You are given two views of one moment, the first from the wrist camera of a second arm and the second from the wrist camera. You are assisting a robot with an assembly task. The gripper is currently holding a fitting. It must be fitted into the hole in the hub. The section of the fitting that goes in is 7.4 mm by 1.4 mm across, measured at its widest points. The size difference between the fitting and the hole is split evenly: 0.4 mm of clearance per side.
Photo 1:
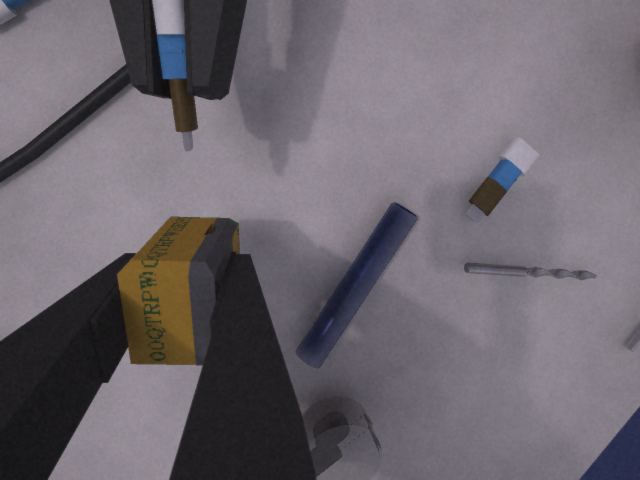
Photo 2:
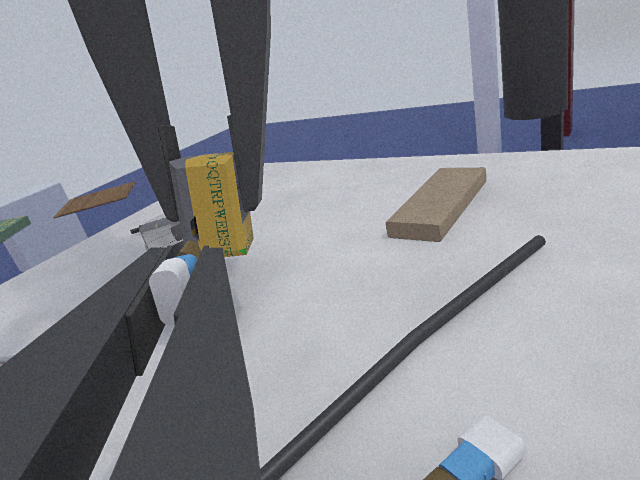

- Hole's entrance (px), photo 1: (211, 229)
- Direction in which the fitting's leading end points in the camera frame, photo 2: [-0.09, -0.24, 0.97]

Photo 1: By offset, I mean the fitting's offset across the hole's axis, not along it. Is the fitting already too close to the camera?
No

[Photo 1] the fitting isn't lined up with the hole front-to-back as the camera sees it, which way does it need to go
forward, toward the camera
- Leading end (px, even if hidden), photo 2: (197, 253)
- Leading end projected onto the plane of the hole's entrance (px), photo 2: (211, 236)
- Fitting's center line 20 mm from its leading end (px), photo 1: (179, 67)
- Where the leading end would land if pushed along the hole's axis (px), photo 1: (195, 224)
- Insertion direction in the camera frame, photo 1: [-0.03, 0.93, 0.37]
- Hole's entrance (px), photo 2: (194, 228)
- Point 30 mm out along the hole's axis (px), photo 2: (169, 252)

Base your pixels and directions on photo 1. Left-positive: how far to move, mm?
-4 mm
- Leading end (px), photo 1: (189, 149)
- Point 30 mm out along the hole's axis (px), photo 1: (204, 114)
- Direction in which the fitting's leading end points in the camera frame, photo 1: [0.02, 0.93, 0.37]
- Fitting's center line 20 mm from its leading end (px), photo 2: (184, 274)

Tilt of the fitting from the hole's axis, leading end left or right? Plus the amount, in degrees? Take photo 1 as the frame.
Right, 3 degrees

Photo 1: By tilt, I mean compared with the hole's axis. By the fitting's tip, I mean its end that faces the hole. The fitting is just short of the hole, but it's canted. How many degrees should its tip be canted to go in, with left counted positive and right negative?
+3°
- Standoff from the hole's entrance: 21 mm

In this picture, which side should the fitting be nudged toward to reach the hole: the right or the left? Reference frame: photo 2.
It should be nudged toward the left.

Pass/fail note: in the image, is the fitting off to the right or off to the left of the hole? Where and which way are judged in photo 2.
Off to the right

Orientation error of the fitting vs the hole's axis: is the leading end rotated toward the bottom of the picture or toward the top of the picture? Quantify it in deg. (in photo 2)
0 degrees
